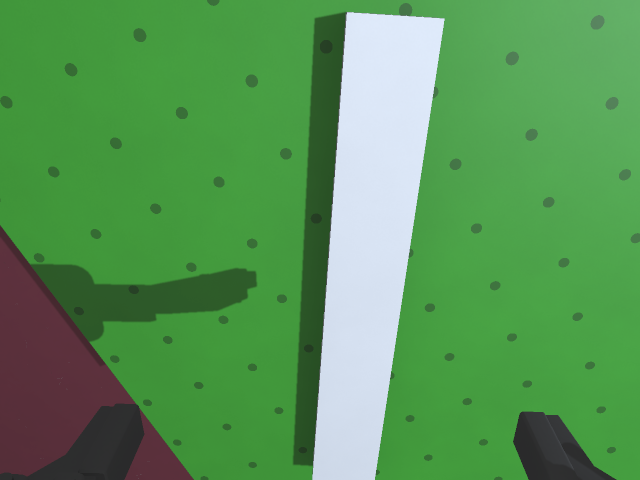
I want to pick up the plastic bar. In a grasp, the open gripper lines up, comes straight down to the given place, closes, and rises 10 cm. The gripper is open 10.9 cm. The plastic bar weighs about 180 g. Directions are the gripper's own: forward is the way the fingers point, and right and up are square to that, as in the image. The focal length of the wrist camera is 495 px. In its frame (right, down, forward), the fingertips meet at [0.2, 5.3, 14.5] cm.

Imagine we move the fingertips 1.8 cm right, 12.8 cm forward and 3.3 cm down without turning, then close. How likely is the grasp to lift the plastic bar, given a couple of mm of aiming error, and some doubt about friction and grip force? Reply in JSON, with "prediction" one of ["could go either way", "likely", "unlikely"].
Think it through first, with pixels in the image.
Open fingertips: [263, 291] and [460, 294]
Their height above the table: 0.7 cm
Way in: clear.
The fingers overlap it by 1.1 cm from their tips.
Width at the pads: 4.0 cm
Once gripped, the pads press on it head-on.
Weight: about 180 g
Center of mass: [362, 294], 0.1 cm horizontally from the middle of where it's gripped
The pads can hold that.
Answer: {"prediction": "likely"}

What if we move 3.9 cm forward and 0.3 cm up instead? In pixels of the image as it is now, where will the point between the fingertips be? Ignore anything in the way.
[328, 334]

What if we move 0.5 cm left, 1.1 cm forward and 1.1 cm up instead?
[310, 368]

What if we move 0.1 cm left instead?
[324, 423]

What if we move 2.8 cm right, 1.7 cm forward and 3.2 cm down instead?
[408, 455]

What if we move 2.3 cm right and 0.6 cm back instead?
[408, 441]

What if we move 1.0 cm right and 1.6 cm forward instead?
[360, 385]

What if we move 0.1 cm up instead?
[327, 420]
